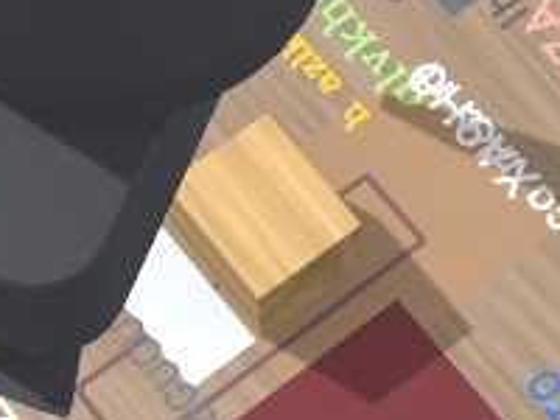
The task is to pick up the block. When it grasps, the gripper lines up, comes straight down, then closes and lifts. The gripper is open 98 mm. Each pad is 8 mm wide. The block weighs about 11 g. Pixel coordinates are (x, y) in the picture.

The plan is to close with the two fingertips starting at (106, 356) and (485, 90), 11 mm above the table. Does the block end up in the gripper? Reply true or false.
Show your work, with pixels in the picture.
Way in: clear.
The fingers overlap it by 11 mm from their tips.
Width at the pads: 26 mm
Once gripped, the pads press on it head-on.
Weight: about 11 g
Center of mass: (263, 225), 4 mm horizontally from the middle of where it's gripped
The pads can hold that.
Answer: true
